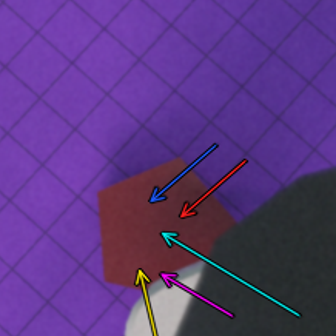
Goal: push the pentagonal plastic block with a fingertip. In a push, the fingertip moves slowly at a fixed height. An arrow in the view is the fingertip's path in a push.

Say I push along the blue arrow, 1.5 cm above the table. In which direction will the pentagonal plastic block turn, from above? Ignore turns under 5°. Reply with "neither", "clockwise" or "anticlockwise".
anticlockwise
